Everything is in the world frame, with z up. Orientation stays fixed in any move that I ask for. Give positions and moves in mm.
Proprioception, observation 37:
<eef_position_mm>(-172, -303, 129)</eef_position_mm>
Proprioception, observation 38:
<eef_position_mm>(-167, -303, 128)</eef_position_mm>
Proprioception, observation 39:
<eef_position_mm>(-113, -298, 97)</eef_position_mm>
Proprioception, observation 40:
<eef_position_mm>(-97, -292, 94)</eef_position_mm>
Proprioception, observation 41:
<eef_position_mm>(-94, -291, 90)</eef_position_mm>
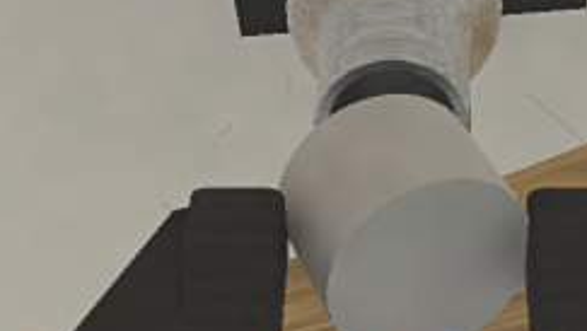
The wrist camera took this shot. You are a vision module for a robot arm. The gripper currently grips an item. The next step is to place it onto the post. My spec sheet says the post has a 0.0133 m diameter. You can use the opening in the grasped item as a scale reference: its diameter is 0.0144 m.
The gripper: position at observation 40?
(-97, -292, 94)
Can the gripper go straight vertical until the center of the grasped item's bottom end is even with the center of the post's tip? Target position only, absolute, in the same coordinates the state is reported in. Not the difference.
(-94, -291, 83)
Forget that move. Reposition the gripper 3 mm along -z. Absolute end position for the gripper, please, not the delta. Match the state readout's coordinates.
(-94, -291, 87)
